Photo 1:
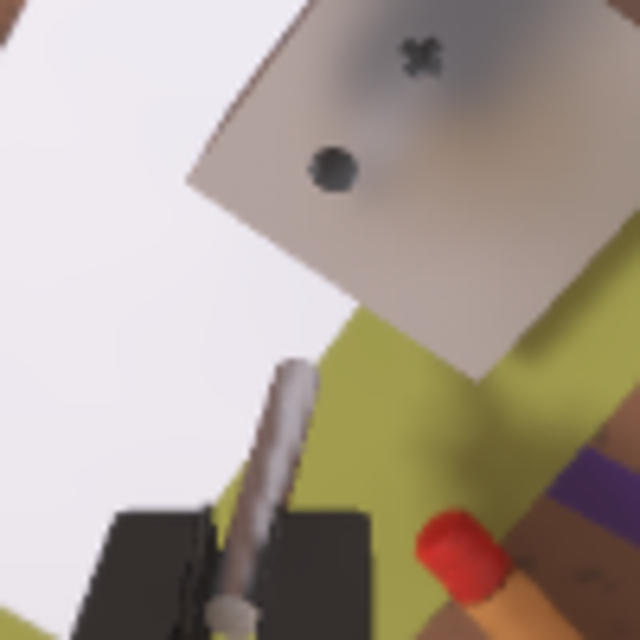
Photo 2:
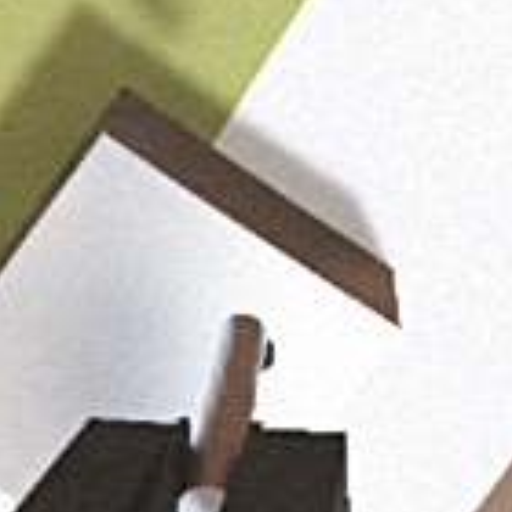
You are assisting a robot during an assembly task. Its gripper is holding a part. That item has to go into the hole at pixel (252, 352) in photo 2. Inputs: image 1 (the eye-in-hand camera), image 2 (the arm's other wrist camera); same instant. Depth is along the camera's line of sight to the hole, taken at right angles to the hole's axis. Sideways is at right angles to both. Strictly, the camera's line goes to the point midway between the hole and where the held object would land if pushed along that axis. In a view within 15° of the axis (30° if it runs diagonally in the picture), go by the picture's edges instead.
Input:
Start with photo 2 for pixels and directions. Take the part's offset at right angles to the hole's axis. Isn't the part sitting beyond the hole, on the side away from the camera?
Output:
No
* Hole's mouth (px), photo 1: [333, 170]
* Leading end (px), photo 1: [297, 377]
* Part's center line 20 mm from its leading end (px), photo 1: [259, 516]
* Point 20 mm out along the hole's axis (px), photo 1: [291, 273]
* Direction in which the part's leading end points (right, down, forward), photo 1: [0.04, -0.42, 0.91]
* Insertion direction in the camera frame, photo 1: [0.09, -0.42, 0.91]
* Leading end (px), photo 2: [243, 334]
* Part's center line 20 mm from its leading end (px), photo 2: [222, 436]
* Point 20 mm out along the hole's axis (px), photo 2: [246, 443]
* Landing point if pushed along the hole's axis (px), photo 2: [250, 254]
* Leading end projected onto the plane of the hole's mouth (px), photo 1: [336, 268]
